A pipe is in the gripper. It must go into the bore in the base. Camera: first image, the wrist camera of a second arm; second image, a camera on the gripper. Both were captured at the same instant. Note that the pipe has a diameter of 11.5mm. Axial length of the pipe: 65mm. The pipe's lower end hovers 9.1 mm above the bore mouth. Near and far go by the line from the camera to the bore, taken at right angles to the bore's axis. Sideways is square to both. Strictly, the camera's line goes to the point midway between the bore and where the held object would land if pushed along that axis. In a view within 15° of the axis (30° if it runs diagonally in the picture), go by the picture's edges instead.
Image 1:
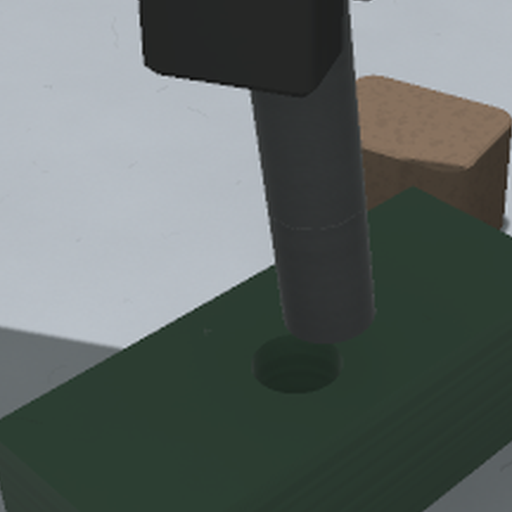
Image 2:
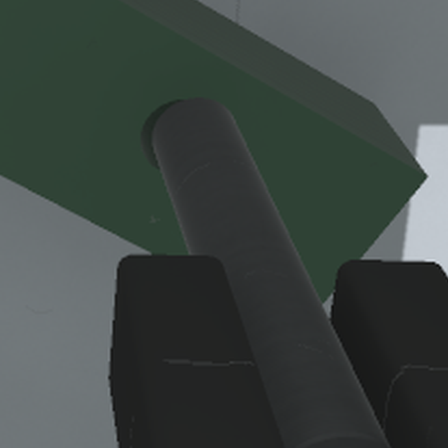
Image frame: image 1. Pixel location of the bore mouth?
(296, 363)
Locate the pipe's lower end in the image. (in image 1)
(329, 313)
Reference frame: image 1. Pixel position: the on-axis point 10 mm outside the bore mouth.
(294, 302)
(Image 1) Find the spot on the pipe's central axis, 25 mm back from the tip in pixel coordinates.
(309, 141)
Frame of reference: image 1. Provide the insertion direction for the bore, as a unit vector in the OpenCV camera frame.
[-0.01, 0.78, 0.62]
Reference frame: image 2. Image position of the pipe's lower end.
(194, 135)
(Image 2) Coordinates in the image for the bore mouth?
(181, 137)
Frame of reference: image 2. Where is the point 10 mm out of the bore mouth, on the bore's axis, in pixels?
(192, 168)
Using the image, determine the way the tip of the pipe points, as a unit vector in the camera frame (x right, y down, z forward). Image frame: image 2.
[-0.05, -0.51, 0.86]
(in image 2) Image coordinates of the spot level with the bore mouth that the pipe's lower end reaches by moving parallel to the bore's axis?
(184, 108)
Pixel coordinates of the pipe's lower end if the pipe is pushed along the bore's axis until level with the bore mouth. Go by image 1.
(330, 368)
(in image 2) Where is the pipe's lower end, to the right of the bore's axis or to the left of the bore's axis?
Right
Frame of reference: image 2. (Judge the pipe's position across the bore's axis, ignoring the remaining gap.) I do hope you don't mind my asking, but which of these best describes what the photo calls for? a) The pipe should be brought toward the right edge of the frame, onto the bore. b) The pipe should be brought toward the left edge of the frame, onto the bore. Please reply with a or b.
b
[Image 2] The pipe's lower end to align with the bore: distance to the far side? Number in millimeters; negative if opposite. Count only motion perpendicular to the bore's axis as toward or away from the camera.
4.2
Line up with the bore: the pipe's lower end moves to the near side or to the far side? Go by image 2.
Far side
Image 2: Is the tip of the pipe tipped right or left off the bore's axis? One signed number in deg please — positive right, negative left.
-1
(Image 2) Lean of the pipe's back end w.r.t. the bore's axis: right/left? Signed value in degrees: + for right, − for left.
1
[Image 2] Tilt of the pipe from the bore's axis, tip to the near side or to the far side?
Near side
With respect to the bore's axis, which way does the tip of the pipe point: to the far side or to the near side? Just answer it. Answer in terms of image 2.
Near side
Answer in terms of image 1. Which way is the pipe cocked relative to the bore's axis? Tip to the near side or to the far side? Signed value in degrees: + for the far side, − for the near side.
1
